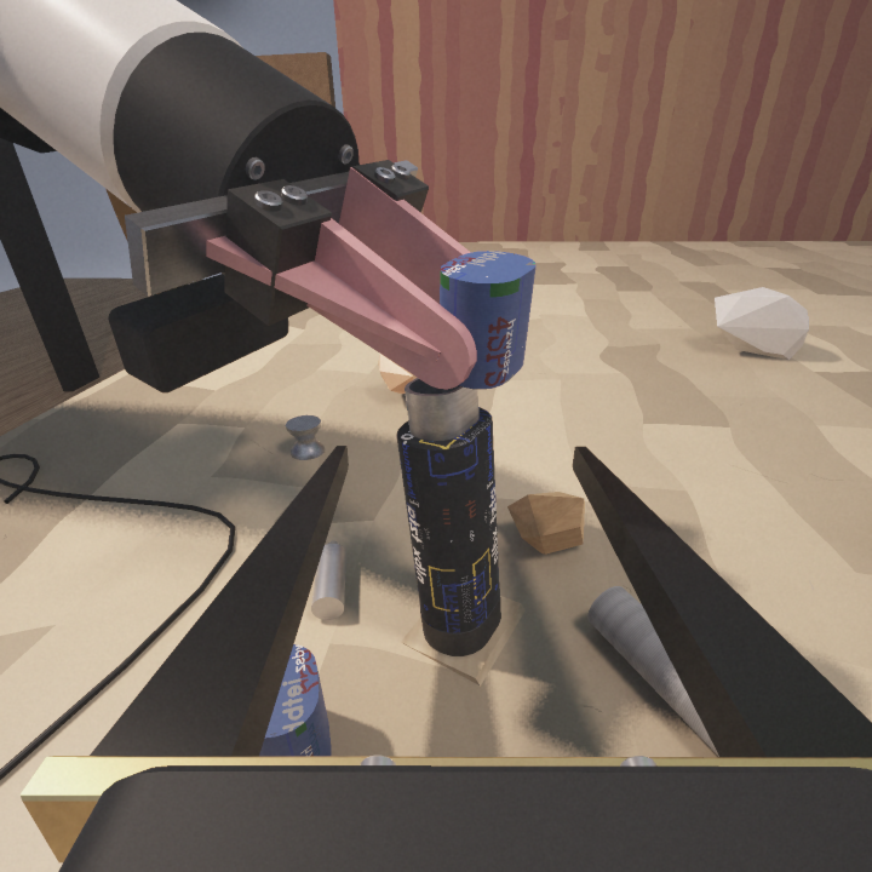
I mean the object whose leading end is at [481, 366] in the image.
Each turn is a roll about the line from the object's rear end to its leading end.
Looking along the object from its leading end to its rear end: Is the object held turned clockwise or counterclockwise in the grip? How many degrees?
0.0°
